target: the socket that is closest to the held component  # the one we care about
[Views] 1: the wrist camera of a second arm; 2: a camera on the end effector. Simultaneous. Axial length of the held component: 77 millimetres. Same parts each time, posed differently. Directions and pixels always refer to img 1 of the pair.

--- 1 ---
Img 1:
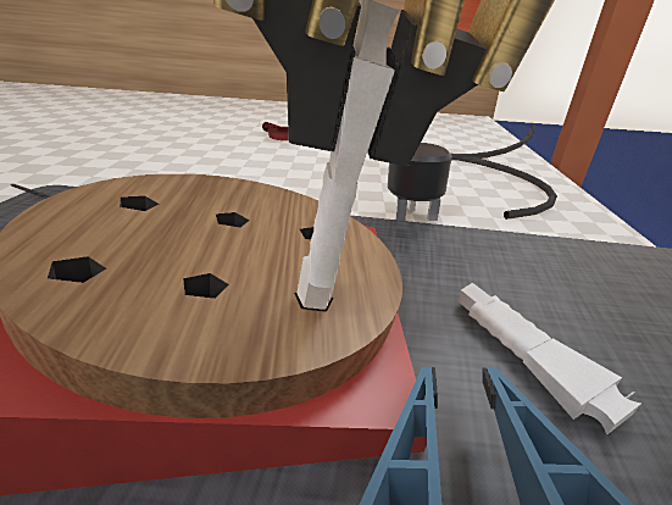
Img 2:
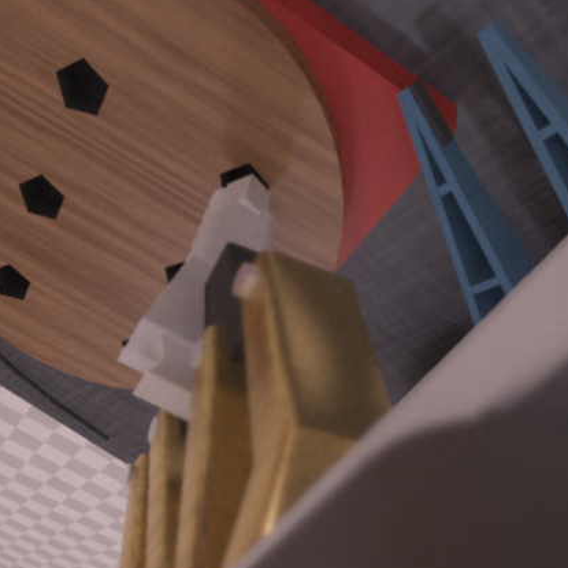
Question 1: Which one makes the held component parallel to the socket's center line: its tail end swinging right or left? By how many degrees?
0°
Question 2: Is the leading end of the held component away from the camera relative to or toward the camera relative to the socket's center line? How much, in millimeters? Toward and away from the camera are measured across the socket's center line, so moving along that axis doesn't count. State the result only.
Toward, 2 mm
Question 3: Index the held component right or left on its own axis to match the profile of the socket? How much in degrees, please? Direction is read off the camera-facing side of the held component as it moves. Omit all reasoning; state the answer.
Left, 2°
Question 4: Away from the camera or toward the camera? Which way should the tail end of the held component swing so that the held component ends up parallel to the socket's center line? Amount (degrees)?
0°
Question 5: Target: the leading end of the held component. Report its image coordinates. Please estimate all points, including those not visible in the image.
(314,299)
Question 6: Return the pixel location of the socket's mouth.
(314,299)
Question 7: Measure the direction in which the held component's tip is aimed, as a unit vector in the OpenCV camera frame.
[-0.27, 0.80, 0.54]
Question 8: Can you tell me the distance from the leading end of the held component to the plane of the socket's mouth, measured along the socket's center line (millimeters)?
1 mm

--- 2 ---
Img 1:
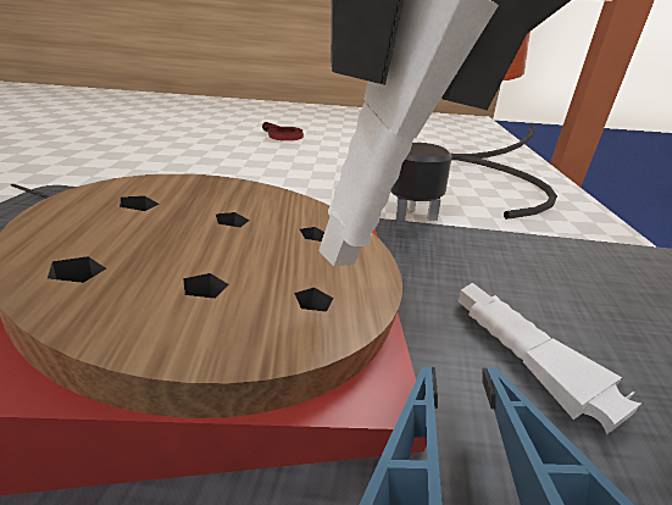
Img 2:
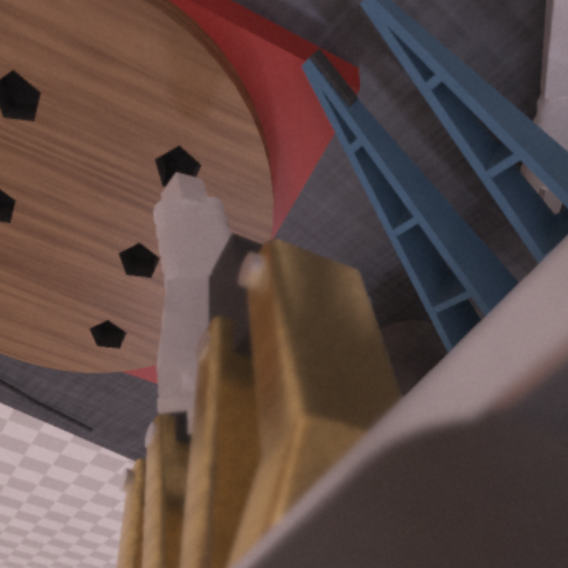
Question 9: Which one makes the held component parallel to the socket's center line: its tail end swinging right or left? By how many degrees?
Left, 5°
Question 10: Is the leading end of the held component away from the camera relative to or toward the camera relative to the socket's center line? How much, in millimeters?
Toward, 1 mm
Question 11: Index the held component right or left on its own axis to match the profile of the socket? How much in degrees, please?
Left, 23°
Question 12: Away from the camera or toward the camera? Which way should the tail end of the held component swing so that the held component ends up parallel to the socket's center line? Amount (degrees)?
Away, 10°
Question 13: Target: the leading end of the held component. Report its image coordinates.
(337,254)
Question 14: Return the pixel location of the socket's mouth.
(314,299)
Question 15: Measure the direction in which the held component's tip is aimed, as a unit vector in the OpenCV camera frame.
[-0.36, 0.67, 0.65]
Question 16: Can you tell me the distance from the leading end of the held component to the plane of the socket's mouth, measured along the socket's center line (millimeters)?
19 mm

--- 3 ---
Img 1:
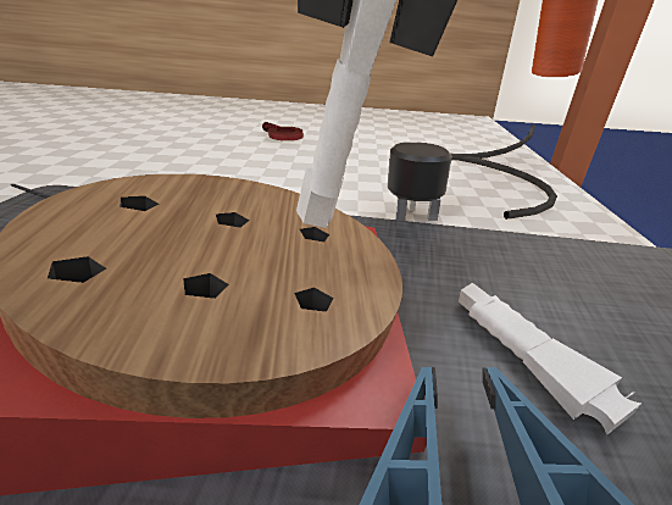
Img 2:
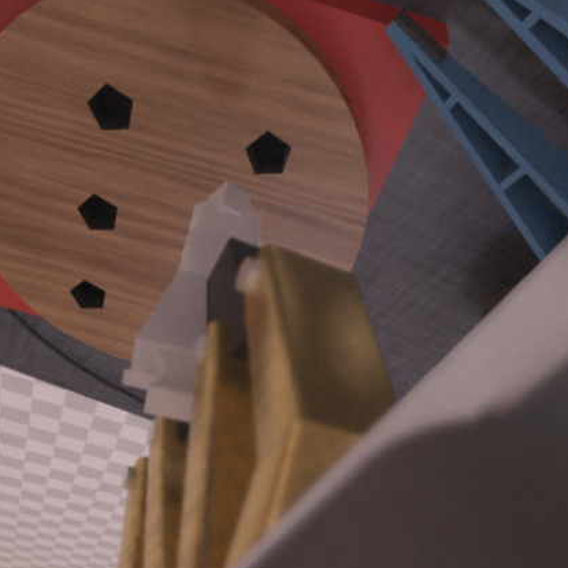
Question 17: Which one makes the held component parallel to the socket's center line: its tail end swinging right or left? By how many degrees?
Left, 3°
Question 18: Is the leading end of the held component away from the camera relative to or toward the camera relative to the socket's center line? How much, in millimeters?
Away, 7 mm
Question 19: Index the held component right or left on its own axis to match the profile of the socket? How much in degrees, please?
Left, 2°
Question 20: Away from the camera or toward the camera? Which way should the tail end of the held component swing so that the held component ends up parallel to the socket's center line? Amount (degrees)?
0°
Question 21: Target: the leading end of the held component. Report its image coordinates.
(314,218)
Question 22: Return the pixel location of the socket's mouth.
(314,299)
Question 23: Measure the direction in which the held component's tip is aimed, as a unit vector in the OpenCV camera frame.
[-0.33, 0.79, 0.52]
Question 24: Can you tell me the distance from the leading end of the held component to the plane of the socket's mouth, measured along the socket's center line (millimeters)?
24 mm

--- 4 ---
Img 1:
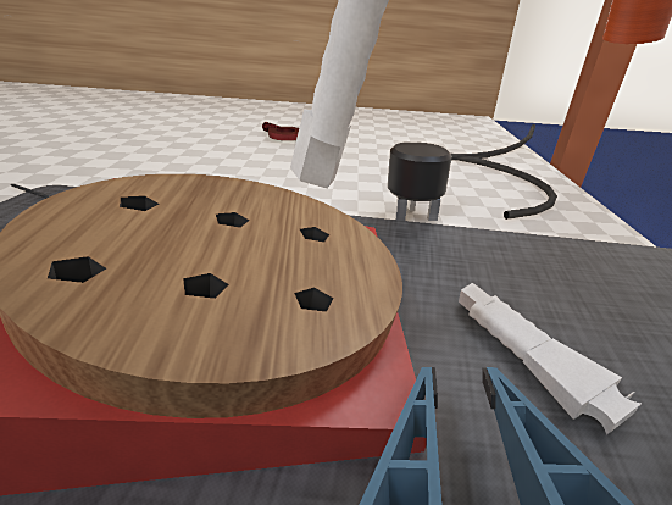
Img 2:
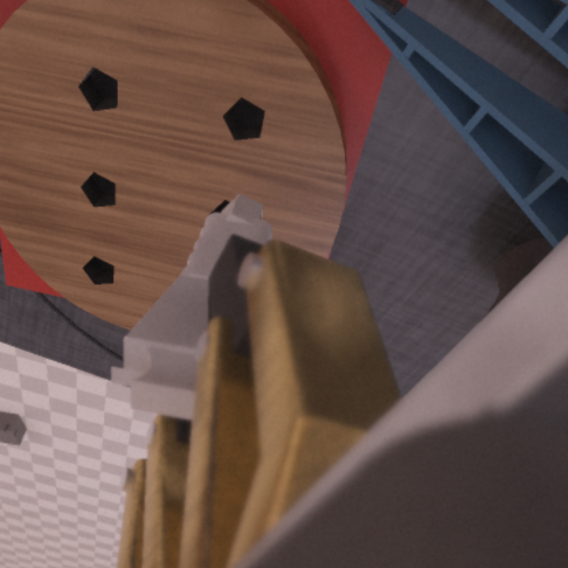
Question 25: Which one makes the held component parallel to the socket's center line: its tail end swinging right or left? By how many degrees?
Left, 5°
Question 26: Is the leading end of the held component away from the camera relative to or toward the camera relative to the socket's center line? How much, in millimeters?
Toward, 8 mm
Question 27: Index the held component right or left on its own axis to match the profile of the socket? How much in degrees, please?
Left, 3°
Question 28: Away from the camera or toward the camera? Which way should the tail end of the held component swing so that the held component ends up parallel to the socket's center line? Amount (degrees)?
Toward, 1°
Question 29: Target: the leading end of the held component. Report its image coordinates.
(312,177)
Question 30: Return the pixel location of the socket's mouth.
(314,299)
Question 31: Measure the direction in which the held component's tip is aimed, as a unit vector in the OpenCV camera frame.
[-0.36, 0.78, 0.51]
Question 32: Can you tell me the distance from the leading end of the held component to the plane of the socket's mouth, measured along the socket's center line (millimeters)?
42 mm
